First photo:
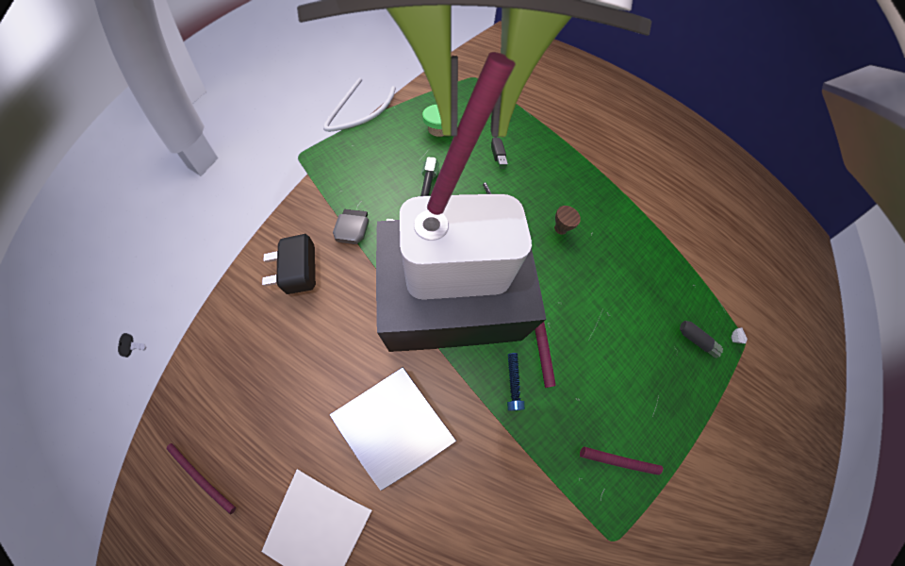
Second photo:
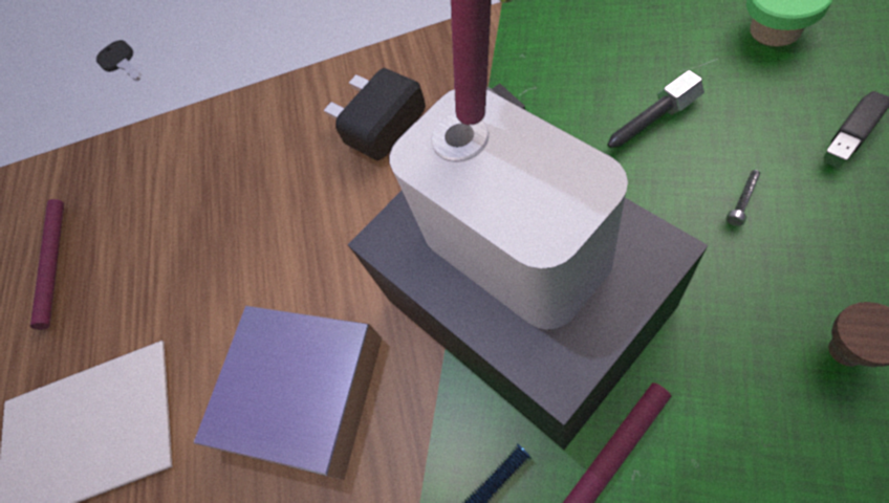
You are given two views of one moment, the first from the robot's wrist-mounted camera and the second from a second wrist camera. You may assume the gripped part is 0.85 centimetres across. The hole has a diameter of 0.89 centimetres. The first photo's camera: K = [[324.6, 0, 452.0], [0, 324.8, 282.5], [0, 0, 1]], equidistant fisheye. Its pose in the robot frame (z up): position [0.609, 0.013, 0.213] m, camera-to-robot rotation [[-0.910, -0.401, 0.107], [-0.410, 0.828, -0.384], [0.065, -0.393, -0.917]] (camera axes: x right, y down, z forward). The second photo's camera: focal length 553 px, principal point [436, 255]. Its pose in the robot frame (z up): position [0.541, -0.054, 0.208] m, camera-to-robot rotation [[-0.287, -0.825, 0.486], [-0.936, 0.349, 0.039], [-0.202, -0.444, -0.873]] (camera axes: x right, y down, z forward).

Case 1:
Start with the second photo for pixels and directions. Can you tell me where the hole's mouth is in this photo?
[459, 135]
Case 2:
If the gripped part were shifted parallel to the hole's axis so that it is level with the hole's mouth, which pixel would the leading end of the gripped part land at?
[474, 129]
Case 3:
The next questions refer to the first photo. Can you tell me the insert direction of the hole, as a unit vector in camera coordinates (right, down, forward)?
[-0.07, 0.39, 0.92]
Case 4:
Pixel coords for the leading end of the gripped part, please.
[435, 207]
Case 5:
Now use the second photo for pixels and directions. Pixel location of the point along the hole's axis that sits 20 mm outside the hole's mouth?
[446, 86]
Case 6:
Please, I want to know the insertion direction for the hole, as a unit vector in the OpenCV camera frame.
[0.20, 0.44, 0.87]
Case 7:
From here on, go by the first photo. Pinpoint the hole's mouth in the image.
[431, 224]
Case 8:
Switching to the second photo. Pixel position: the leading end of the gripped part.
[470, 111]
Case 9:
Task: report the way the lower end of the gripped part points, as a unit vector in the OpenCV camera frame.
[0.06, 0.30, 0.95]
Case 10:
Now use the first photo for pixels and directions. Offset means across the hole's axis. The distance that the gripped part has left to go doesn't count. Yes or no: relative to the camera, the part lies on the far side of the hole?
Yes
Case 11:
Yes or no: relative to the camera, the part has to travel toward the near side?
Yes
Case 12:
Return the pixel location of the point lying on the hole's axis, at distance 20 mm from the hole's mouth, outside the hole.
[431, 198]
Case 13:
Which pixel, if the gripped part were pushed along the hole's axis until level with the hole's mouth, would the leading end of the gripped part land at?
[435, 216]
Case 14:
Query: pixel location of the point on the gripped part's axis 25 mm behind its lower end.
[450, 173]
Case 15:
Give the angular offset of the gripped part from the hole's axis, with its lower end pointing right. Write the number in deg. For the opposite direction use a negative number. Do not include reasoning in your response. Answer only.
-13
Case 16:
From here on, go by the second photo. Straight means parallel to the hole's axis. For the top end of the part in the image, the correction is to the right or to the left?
left
